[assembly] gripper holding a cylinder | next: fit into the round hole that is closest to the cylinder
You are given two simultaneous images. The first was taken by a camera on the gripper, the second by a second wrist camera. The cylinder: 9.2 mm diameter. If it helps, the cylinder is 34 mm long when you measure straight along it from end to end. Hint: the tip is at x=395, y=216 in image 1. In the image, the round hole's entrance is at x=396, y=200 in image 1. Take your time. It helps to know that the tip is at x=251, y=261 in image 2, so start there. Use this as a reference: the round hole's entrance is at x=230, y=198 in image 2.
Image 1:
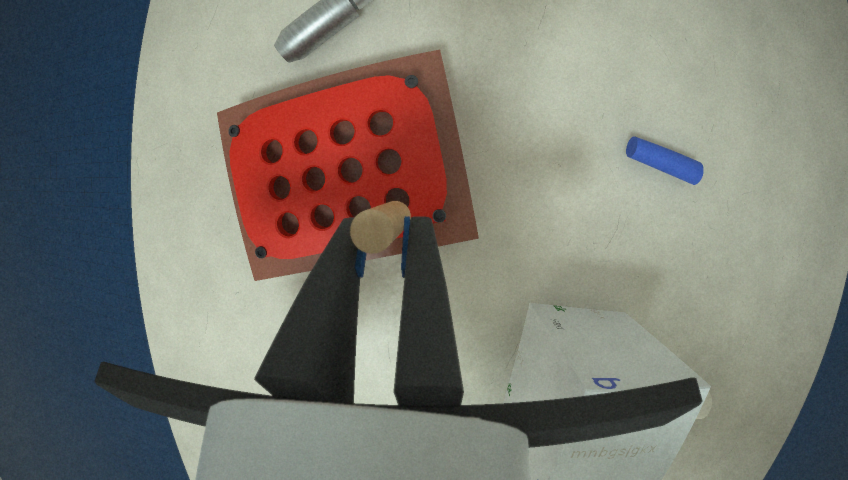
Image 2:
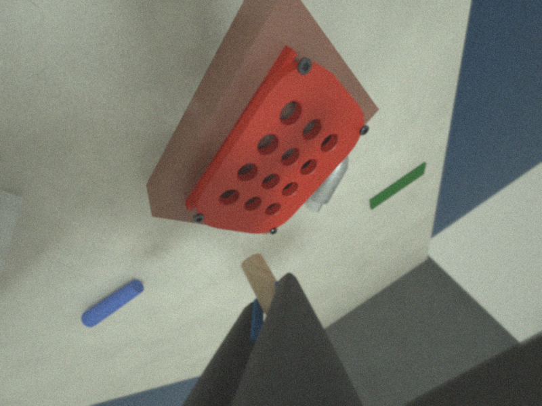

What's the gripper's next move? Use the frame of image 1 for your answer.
Swing the cylinder's rear end 2 degrees right and 2 degrees down in the image, pivoting on its tip. Move the cylinder 3.1 mm left and 1.4 mm up in the image. Then push it straight in.
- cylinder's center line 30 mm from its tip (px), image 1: x=375, y=229
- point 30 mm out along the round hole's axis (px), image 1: x=386, y=209
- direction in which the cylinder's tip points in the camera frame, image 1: [0.07, -0.14, 0.99]
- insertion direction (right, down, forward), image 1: [0.03, -0.18, 0.98]
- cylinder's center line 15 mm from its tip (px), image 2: x=270, y=295
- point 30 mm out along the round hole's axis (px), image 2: x=254, y=247
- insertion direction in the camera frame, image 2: [-0.43, -0.68, 0.60]
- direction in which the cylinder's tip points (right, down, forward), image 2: [-0.48, -0.66, 0.57]
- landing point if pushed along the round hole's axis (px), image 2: x=223, y=201
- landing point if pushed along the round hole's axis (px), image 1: x=404, y=204

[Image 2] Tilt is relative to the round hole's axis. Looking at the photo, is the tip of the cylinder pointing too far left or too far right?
It's pointing too far left.

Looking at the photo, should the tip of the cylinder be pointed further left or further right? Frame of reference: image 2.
It should be pointed further right.
